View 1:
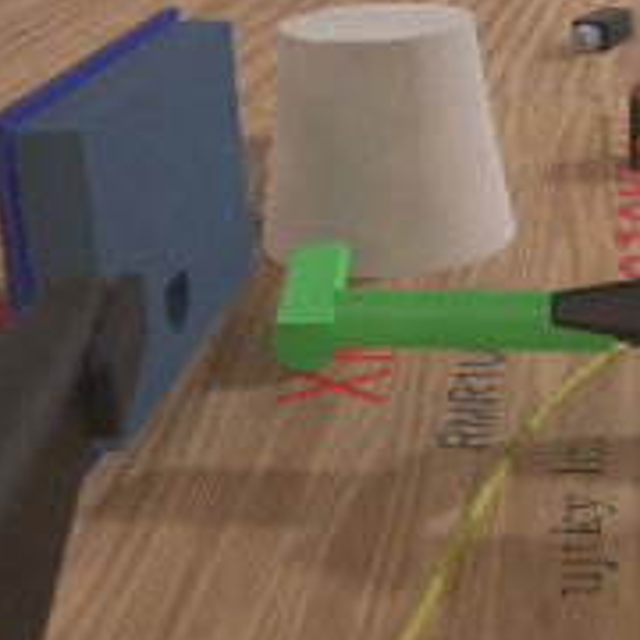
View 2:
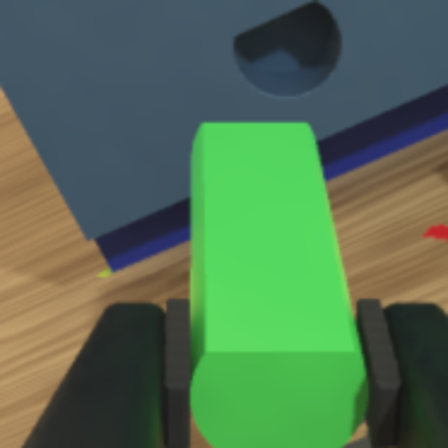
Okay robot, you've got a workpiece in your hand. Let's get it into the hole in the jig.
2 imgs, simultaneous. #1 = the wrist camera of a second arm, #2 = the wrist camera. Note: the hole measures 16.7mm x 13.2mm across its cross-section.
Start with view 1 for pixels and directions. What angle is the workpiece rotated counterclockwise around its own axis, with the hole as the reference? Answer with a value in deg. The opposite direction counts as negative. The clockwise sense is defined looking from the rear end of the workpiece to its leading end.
-25.4

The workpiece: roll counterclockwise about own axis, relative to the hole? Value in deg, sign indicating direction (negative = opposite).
-25.4

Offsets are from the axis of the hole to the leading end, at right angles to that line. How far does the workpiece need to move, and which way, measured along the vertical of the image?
2 mm toward the top

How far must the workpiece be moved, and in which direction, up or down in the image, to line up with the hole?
2 mm up

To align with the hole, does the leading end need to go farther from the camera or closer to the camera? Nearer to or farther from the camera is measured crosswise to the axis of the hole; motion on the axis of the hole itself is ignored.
Farther

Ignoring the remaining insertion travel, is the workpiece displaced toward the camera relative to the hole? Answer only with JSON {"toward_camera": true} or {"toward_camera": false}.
{"toward_camera": true}
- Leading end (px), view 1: [339, 310]
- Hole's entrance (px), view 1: [178, 298]
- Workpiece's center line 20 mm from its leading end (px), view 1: [429, 311]
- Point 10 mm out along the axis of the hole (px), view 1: [220, 298]
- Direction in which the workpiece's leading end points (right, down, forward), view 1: [-0.98, 0.00, 0.17]
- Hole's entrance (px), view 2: [287, 46]
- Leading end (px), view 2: [254, 155]
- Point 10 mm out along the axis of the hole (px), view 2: [291, 66]
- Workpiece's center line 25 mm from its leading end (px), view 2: [262, 236]
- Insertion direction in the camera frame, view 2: [0.00, -0.45, 0.89]
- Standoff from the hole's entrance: 39 mm
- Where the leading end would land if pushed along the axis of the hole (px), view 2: [244, 63]
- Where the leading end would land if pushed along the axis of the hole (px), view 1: [168, 308]

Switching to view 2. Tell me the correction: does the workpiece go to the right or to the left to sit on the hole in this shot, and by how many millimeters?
To the right, 7 millimeters

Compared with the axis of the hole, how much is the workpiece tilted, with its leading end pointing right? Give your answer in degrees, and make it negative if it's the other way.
0.0

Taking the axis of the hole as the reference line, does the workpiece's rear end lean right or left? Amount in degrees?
0.0 degrees
